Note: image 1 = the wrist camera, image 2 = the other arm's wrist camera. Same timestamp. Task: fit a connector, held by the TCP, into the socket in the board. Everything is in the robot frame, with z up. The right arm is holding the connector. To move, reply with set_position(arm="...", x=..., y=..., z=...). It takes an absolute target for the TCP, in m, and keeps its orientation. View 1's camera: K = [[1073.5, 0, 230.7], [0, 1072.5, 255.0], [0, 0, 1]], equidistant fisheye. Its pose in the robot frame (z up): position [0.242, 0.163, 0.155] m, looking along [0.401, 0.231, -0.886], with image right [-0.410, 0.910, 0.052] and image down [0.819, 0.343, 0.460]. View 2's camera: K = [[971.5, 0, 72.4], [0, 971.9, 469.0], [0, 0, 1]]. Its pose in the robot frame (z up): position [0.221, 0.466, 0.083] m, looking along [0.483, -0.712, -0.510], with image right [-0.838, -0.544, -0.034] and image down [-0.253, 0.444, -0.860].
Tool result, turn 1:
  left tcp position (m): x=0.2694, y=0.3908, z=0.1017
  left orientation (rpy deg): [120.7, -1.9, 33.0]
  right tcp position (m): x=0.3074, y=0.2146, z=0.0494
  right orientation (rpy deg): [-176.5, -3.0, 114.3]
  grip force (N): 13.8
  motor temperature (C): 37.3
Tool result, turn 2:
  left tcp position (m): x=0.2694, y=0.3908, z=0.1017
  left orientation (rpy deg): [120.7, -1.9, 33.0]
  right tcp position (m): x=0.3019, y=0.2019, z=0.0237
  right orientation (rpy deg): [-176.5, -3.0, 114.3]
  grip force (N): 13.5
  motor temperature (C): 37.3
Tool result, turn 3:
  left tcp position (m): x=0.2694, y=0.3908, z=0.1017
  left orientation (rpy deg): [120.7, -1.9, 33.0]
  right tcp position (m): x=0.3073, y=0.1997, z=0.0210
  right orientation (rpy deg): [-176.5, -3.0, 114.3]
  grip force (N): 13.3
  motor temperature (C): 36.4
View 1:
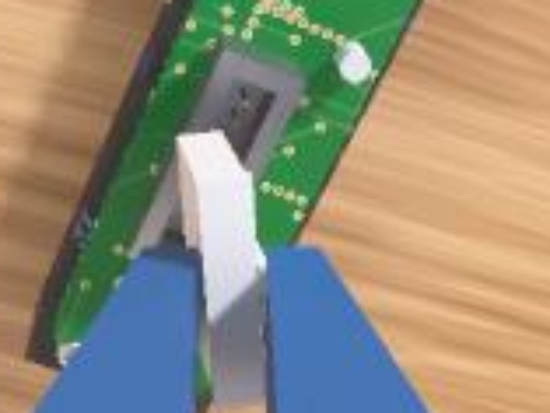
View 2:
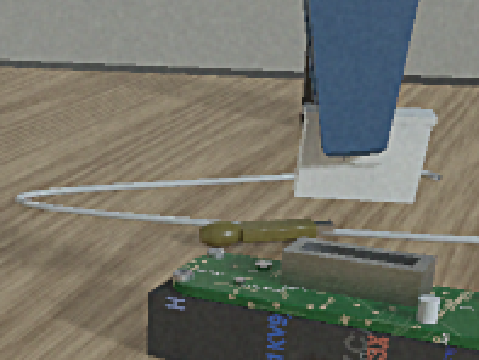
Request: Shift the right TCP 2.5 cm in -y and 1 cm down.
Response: set_position(arm="right", x=0.3073, y=0.1747, z=0.0110)
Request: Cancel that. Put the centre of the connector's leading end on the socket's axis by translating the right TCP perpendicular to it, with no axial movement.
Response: set_position(arm="right", x=0.3035, y=0.2000, z=0.0210)
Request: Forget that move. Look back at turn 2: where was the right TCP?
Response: x=0.3019, y=0.2019, z=0.0237
